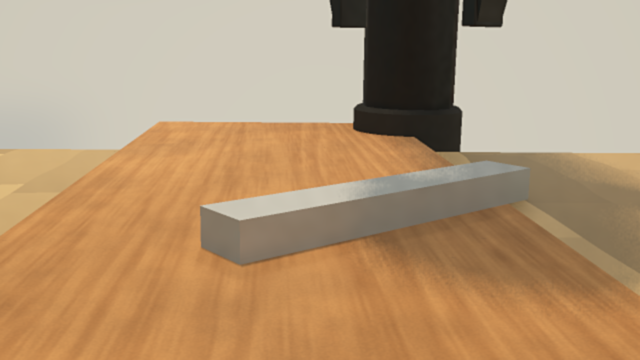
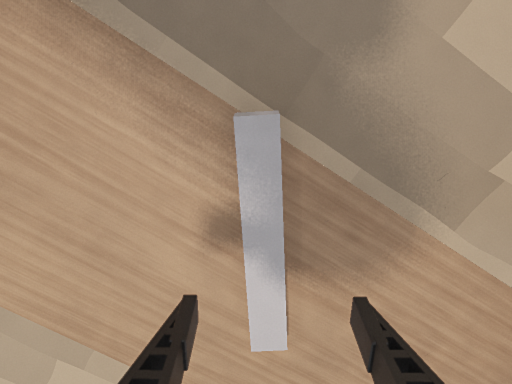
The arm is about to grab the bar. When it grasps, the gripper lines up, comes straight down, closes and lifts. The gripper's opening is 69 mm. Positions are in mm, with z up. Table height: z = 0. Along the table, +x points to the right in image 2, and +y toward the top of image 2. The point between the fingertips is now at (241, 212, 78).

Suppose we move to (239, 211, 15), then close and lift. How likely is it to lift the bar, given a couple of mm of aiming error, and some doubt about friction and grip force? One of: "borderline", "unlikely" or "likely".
borderline

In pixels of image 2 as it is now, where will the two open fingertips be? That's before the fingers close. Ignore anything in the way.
(209, 243) and (321, 244)

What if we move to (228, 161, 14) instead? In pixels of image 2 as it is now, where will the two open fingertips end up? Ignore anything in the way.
(197, 309) and (300, 310)

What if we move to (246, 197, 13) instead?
(222, 261) and (330, 262)
